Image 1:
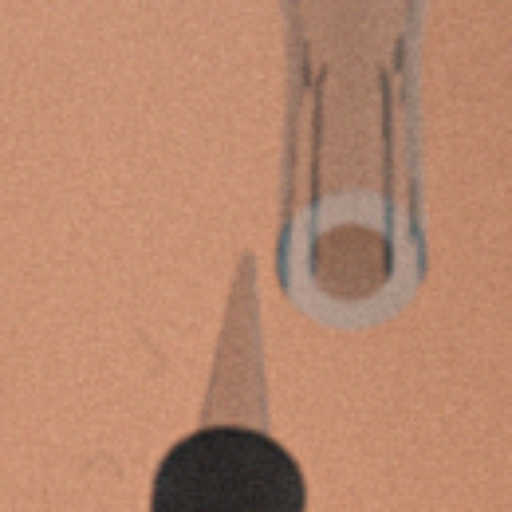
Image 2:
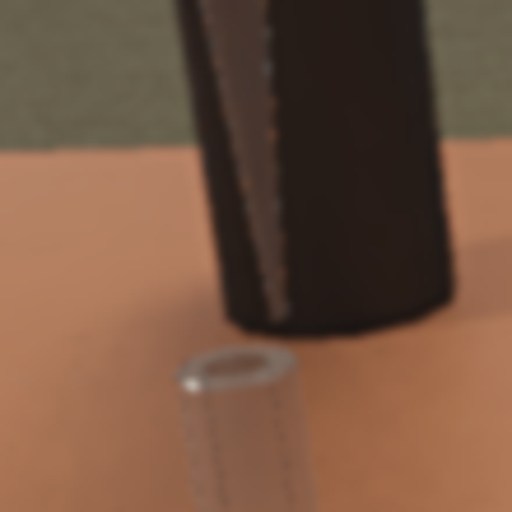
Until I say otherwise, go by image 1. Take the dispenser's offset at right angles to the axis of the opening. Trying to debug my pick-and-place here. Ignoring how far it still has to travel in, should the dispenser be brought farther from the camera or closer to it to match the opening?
Farther
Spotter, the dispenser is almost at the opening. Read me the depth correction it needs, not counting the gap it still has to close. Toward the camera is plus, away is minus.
-3.4 mm
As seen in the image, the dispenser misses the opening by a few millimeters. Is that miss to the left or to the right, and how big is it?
To the left, 7.9 mm
